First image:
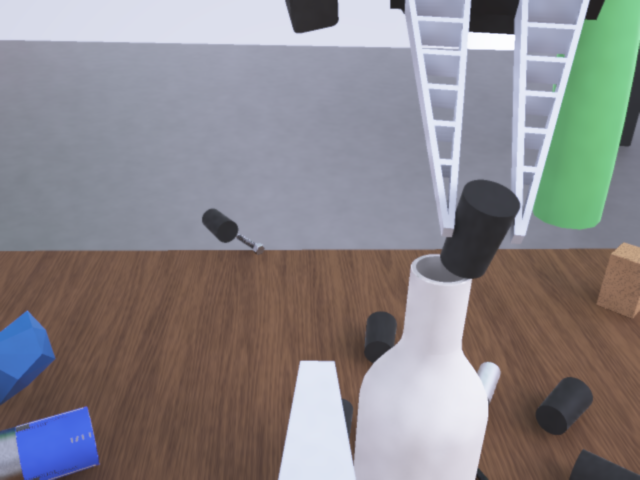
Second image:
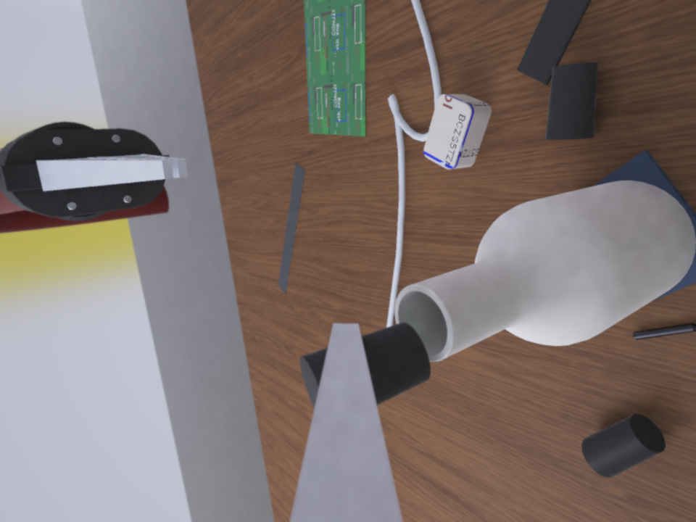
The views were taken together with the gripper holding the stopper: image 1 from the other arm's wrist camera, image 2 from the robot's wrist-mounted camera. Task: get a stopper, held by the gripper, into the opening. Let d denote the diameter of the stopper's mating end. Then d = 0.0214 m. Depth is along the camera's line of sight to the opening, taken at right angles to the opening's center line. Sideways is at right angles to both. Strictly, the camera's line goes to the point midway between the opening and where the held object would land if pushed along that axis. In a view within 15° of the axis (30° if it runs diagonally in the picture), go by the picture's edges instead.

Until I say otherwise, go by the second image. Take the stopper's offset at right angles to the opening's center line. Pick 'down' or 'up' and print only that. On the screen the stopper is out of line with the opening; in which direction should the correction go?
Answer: up

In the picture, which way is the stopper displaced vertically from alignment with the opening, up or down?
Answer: Down

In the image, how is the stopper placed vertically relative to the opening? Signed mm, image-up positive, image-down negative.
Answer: -7.1 mm

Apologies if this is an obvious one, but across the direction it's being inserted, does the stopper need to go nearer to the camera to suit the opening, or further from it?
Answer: nearer

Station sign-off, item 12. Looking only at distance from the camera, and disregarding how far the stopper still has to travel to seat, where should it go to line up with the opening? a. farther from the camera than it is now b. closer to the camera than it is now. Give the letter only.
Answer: b

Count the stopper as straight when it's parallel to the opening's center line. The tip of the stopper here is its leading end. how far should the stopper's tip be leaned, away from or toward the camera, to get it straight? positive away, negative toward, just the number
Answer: +16°

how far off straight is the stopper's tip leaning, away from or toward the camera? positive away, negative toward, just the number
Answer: -16°
